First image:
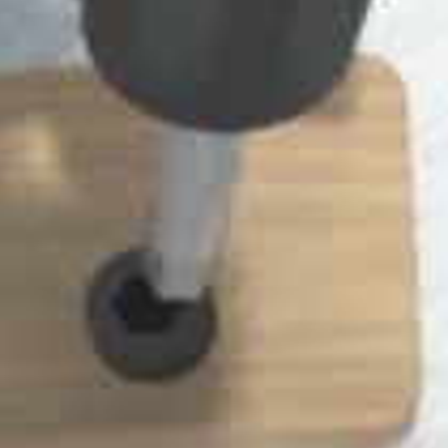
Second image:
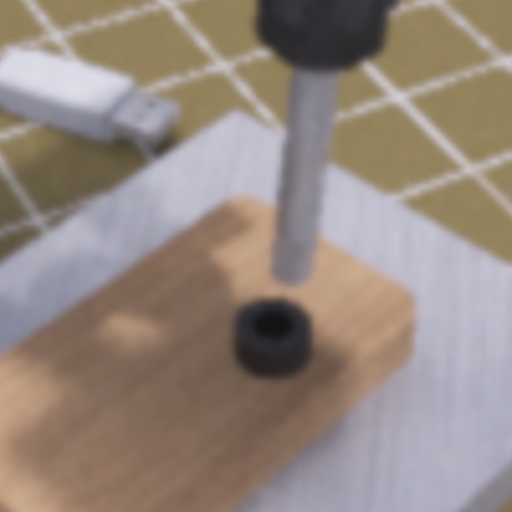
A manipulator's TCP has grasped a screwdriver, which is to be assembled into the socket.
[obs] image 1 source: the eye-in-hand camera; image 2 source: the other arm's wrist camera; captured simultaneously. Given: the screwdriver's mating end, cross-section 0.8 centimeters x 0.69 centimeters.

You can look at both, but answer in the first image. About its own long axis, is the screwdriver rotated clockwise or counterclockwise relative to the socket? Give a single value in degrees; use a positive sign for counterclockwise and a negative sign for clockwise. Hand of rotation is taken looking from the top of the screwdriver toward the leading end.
-3
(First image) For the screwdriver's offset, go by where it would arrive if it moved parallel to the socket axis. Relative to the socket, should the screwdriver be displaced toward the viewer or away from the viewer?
Away from the viewer
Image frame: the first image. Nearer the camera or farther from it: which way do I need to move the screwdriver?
Farther from it.
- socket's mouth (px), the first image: (148, 303)
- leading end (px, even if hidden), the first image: (180, 271)
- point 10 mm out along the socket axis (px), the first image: (139, 268)
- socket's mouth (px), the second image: (273, 324)
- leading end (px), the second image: (290, 276)
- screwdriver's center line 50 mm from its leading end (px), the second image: (320, 29)
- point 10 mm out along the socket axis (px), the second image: (274, 284)
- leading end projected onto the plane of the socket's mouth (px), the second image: (289, 312)
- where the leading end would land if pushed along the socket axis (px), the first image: (186, 302)
